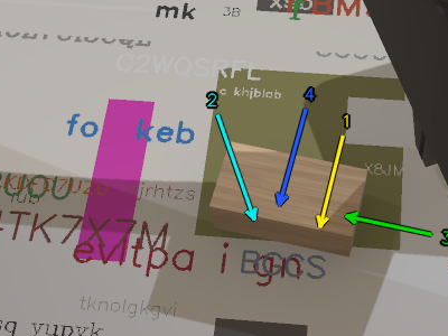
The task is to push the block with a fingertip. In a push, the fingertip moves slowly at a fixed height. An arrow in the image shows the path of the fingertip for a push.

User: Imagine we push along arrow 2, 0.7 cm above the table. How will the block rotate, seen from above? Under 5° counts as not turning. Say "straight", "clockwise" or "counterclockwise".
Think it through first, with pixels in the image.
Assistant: The push goes from (217, 115) to (254, 218).
In the image, it goes mostly down.
The center of mass is at (289, 199). Projected to the push's height, it's at (289, 204).
The push's line passes left of the center of mass.
Pushing down, left of the center of mass, turns it counterclockwise.
Answer: counterclockwise
